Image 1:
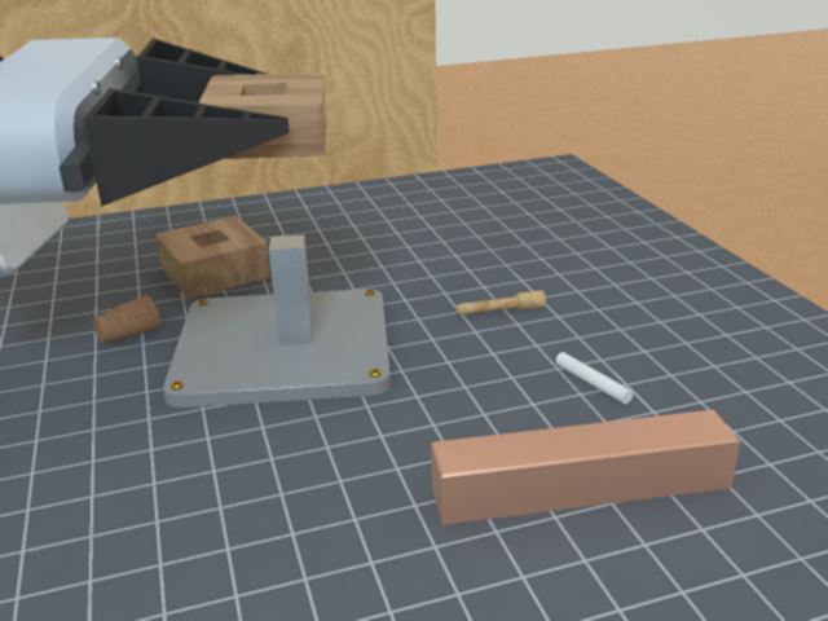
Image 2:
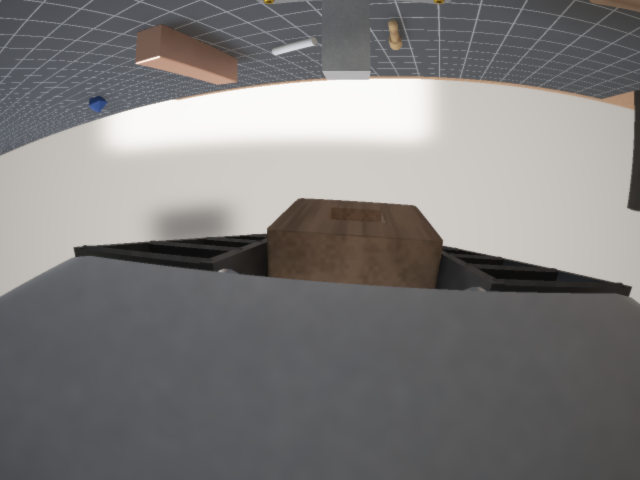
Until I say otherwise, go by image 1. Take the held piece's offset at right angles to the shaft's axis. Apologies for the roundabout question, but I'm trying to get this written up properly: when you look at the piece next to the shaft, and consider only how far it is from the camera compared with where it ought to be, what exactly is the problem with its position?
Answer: It's too far from the camera
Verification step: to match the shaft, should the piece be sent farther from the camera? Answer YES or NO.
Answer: NO
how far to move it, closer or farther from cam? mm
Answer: closer, 3 mm
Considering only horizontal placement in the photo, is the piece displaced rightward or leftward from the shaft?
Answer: It's displaced leftward.
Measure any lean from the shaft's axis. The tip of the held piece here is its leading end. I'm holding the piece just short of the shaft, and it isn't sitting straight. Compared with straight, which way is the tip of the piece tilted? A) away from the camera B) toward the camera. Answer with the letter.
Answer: A
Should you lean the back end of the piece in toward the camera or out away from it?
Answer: away
